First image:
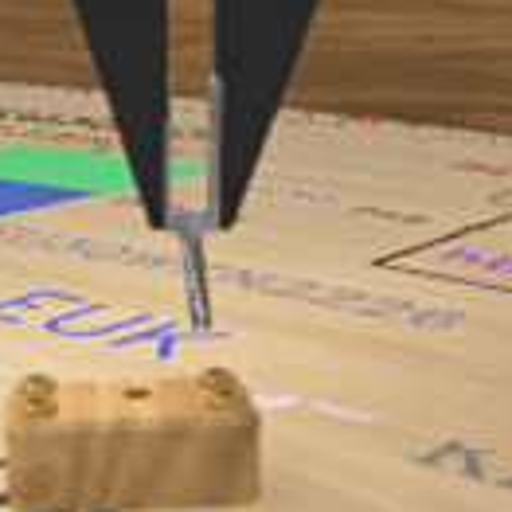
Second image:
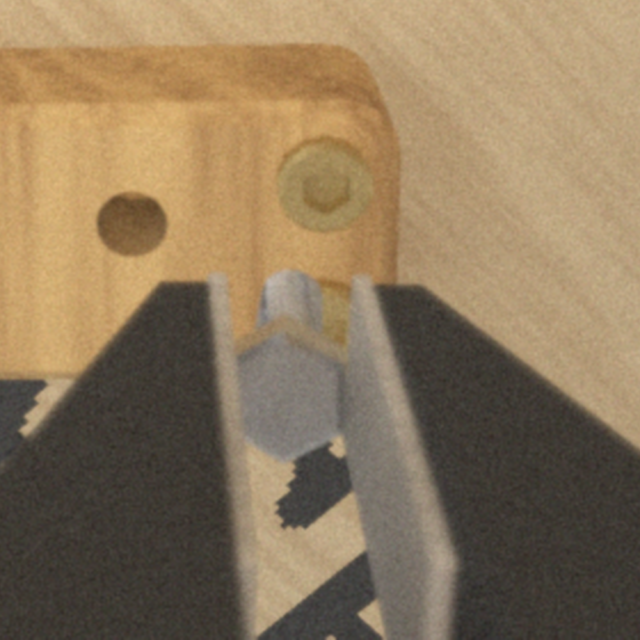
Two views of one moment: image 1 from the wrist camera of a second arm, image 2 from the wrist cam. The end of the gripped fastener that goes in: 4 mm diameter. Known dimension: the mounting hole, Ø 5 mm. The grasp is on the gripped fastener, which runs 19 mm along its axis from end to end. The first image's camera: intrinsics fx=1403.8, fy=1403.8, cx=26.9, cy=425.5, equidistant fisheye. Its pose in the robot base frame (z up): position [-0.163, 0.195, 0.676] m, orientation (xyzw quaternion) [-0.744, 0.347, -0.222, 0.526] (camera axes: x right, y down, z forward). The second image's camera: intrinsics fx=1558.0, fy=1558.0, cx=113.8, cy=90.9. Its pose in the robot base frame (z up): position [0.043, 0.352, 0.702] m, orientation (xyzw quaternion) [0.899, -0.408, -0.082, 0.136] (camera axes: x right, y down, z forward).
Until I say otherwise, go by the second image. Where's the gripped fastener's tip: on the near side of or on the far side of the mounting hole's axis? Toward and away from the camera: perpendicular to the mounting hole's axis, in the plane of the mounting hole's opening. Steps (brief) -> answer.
The second image: leading end at (291, 298), mounting hole at (131, 224)
The first image: leading end at (202, 329), mounting hole at (137, 393)
Let g be the gap along the axis, d the offset away from the second image's camera, and s the offset to the right in the second image
s ≈ 10.4 mm
In the second image it looks 4.0 mm out along the axis: 0.39 g + 0.91 d - 0.11 s = 4.0
In the first image it looks 10.2 mm out along the axis: 0.94 g - 0.33 d + 0.04 s = 10.2
Solving: g = 10.8 mm, d = 1.0 mm
Final answer: far side

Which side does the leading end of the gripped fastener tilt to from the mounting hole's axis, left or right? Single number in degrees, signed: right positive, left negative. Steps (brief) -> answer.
Leading end at (291, 298)
10 mm back along its center line: (287, 346)
If it were straight, that would be at (303, 374)
The difference has a component of 15.0 px left
At about 17.54 px/mm, that's 15.0 / 17.54 = 0.9 mm
Its rear end leans asin(0.9 / 10) = 5° that way, so its leading end points right
Final answer: 5

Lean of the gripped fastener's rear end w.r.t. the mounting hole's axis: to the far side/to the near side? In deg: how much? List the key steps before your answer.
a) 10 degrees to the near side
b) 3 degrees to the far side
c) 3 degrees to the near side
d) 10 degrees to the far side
Leading end at (291, 298)
10 mm back along its center line: (287, 346)
If it were straight, that would be at (303, 374)
The difference has a component of 27.2 px to the near side
At about 15.65 px/mm, that's 27.2 / 15.65 = 1.7 mm
Its rear end leans asin(1.7 / 10) = 10° that way, so its leading end points to the far side
Final answer: a

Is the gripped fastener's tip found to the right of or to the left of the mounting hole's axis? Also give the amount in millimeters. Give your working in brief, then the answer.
Leading end at (291, 298), mounting hole at (131, 224)
Gap along the axis ≈ 10.7 mm
Pushed straight in, it lands at (280, 231)
Its miss has a component of 148.1 px right
Scale that way ≈ 14.29 px/mm
Offset = 148.1 / 14.29 = 10.4 mm
Final answer: right, 10.4 mm

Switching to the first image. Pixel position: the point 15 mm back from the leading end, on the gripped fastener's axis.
(191, 236)

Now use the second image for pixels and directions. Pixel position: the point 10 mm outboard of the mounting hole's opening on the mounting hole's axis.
(127, 285)

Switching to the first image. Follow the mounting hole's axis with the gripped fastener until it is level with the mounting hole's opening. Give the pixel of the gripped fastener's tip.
(201, 392)
